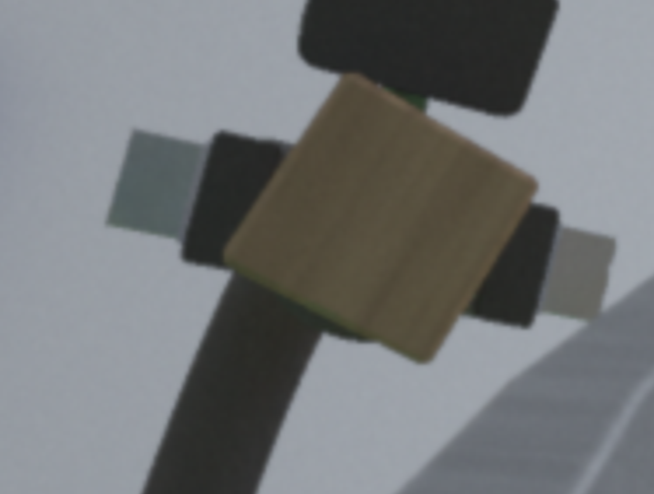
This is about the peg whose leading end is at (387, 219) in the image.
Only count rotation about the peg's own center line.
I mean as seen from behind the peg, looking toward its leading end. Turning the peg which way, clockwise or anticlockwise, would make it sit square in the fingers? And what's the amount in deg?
17 degrees clockwise

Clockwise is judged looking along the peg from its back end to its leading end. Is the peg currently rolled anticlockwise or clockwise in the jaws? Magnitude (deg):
17 degrees anticlockwise
